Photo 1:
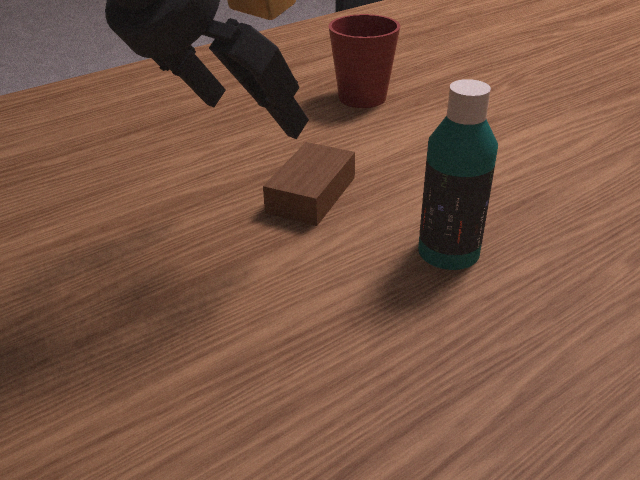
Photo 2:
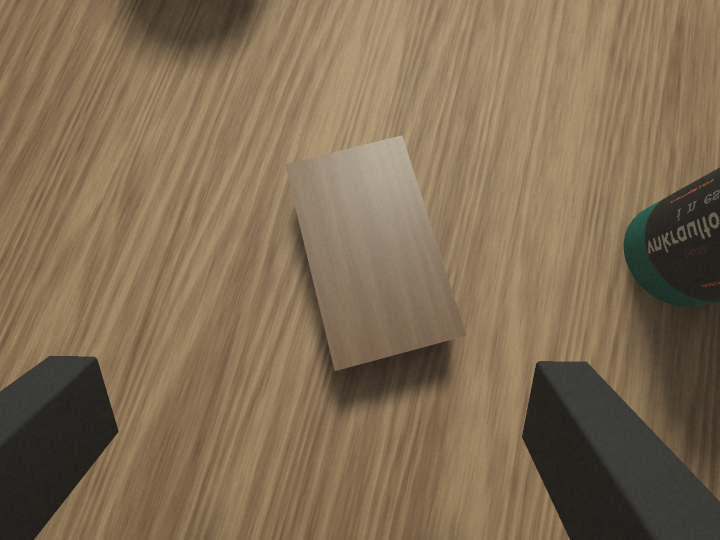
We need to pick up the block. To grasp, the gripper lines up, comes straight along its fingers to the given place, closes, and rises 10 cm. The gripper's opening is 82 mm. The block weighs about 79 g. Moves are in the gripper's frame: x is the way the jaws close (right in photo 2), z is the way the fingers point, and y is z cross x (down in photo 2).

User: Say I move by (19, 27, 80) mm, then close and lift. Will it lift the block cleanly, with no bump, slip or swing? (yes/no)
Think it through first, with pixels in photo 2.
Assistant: Open fingertips: (288, 319) and (490, 321)
Their height above the table: 21 mm
Way in: clear.
The fingers overlap it by 16 mm from their tips.
Width at the pads: 56 mm
Once gripped, the pads press on it about 5° from head-on.
Weight: about 79 g
Center of mass: (370, 254)
The pads can hold that.
Answer: yes

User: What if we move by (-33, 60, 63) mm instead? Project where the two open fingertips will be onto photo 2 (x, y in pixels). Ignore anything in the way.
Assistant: (158, 412) and (362, 415)
